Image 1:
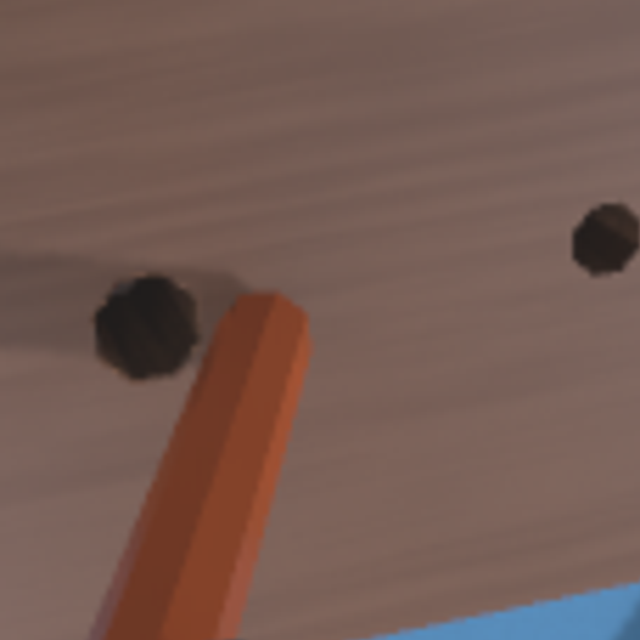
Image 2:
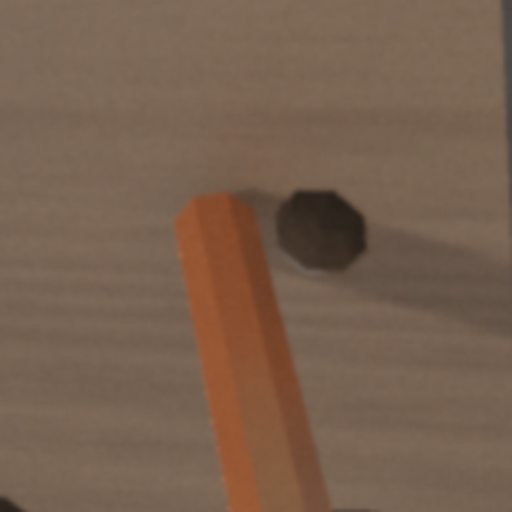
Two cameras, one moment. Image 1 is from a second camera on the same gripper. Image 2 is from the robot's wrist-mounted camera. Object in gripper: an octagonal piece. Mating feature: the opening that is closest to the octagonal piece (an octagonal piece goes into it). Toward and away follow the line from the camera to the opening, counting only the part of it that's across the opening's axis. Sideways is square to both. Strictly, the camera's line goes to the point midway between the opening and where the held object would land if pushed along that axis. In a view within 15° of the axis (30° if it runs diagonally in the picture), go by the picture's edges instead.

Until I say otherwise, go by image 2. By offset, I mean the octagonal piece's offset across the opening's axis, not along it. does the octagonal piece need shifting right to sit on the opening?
yes
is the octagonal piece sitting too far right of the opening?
no
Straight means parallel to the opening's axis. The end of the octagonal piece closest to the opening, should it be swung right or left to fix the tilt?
It should be swung right.
